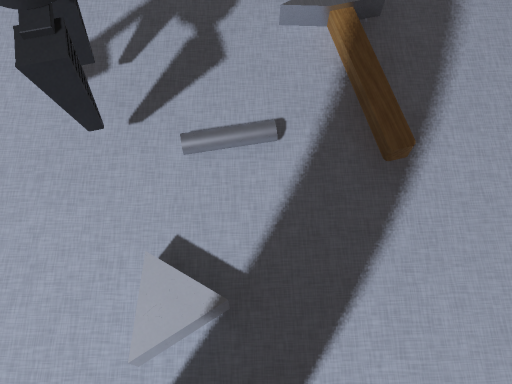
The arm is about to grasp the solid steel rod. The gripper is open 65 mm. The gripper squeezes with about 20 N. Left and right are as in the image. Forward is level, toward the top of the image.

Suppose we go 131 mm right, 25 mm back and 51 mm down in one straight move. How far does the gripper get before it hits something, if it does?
About 113 mm
